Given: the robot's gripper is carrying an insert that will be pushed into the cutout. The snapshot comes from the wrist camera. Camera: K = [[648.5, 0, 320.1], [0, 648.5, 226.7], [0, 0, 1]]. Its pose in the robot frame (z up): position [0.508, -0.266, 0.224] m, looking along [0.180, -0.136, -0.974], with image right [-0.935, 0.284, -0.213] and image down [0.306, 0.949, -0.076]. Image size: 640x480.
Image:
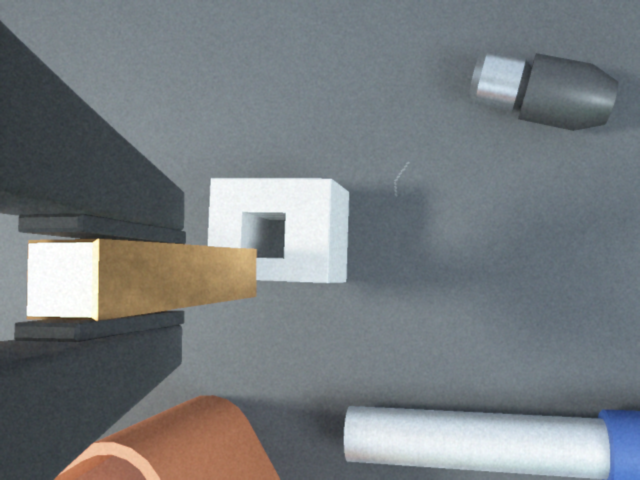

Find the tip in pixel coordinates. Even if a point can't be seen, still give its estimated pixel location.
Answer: (235, 272)
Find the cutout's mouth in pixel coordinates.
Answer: (262, 234)
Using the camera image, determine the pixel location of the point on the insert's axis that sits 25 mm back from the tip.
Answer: (190, 274)
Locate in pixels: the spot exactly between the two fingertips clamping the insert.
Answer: (161, 277)
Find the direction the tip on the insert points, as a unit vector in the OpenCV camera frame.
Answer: [0.24, 0.05, 0.97]
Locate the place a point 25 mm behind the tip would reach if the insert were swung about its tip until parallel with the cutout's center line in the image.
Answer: (193, 271)
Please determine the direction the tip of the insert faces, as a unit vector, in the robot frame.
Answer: [-0.03, -0.01, -1.00]
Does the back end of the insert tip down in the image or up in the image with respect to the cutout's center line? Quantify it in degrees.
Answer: Down, 1 deg
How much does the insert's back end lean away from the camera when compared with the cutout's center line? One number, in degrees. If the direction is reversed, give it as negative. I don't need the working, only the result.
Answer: 1
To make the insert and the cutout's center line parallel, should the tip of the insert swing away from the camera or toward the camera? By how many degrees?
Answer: Away, 1 deg
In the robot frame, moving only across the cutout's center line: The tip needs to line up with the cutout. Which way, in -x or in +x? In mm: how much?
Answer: -x, 7.3 mm
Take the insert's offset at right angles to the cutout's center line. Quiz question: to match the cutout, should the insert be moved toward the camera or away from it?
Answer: Toward it
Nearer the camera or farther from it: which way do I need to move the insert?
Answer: Nearer the camera.
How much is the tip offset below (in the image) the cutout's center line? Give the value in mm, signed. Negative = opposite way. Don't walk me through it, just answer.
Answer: 10.1
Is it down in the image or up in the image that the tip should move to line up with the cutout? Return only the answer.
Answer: Up
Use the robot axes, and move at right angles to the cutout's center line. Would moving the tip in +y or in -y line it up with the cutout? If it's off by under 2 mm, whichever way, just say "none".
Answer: -y
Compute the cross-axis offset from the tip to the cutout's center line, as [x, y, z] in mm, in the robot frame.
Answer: [-7.3, -7.8, 0.0]
